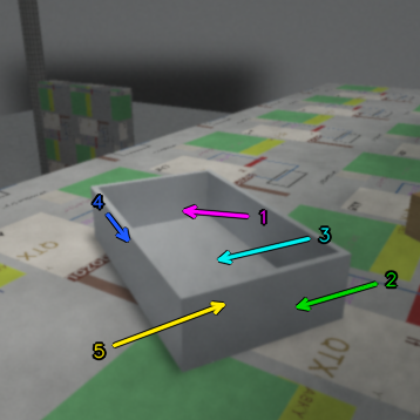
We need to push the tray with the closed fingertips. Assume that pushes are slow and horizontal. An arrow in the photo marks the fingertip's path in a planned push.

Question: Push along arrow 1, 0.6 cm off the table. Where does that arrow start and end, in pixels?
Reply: From (247, 216) to (185, 210)

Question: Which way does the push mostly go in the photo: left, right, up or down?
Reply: left

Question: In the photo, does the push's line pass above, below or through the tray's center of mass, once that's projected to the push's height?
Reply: Above it

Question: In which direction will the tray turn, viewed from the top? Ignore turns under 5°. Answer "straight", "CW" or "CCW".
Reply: CCW
